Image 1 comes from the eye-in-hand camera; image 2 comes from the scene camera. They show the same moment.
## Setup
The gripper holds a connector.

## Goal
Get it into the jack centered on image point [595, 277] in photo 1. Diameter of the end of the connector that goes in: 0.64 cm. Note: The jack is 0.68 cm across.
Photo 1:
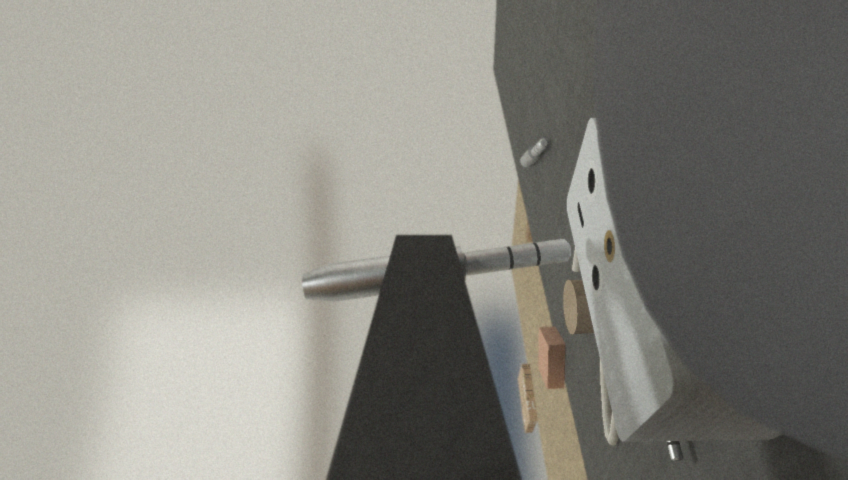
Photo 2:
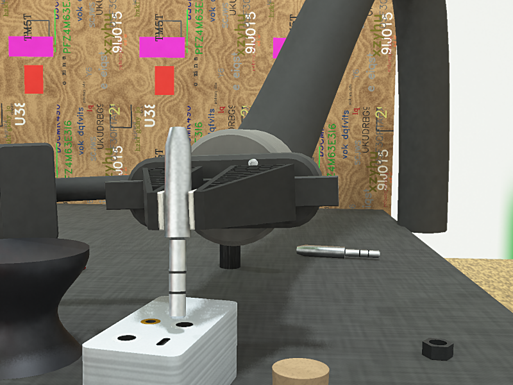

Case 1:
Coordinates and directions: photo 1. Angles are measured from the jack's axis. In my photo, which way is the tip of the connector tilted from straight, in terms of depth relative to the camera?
Away from the camera
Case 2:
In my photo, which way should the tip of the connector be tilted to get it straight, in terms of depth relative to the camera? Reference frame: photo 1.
Toward the camera
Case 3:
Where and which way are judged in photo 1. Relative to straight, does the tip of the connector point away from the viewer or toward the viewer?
away
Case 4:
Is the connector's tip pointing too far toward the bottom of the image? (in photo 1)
No
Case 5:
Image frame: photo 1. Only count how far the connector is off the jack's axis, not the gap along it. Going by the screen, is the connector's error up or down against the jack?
The error is up on the screen.
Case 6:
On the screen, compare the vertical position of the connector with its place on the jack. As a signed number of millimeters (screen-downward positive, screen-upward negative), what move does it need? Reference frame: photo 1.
+7.7 mm
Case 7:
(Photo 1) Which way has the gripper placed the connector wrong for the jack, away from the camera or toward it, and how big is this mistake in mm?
Away from the camera, 6.0 mm.
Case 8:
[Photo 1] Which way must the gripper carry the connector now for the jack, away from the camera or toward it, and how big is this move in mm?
Toward the camera, 6.0 mm.
